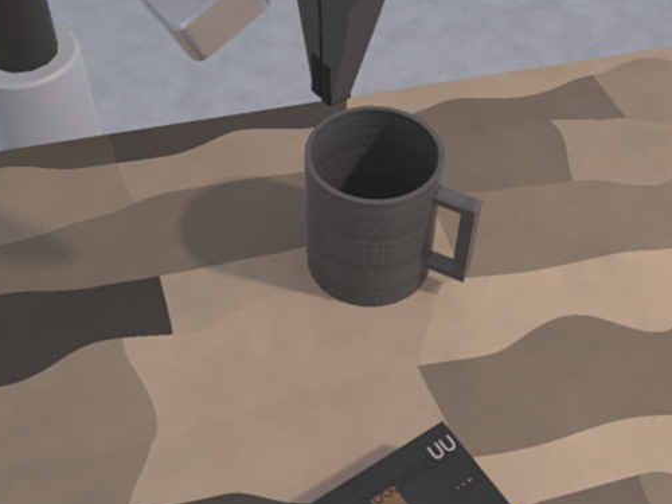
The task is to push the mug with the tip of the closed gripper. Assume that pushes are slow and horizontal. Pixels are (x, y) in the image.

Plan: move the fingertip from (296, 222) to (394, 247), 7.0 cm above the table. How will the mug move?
It slides, and turns counterclockwise by about 40° (seen from above).
